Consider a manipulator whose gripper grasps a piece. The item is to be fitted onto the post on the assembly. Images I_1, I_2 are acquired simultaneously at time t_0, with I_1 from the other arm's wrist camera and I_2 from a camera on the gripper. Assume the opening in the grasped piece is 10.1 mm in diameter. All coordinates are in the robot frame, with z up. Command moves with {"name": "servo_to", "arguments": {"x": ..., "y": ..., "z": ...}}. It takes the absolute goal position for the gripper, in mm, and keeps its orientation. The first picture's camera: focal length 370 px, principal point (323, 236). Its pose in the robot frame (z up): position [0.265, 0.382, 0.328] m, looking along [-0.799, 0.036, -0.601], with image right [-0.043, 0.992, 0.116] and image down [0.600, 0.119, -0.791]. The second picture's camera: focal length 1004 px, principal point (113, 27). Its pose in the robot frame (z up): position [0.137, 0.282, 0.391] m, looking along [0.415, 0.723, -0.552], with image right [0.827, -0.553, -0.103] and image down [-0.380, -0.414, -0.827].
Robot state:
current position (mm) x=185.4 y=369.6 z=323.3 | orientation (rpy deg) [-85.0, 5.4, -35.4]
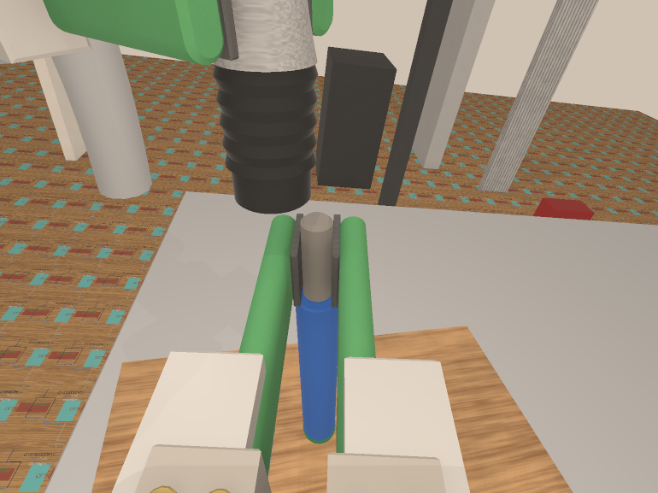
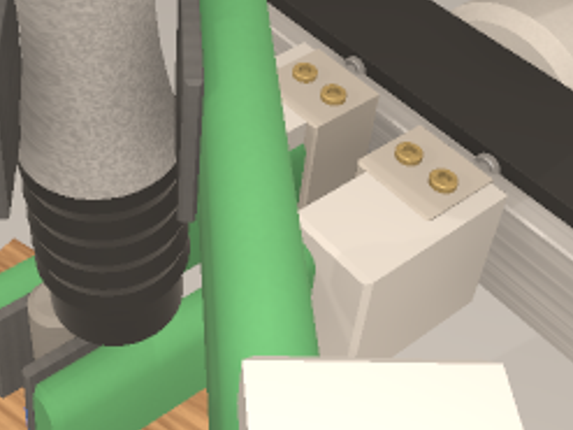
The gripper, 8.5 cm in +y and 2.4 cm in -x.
{"name": "servo_to", "arguments": {"x": 161.4, "y": 454.6, "z": 323.3}}
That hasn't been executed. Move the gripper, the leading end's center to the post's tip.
{"name": "servo_to", "arguments": {"x": 180.7, "y": 381.4, "z": 314.2}}
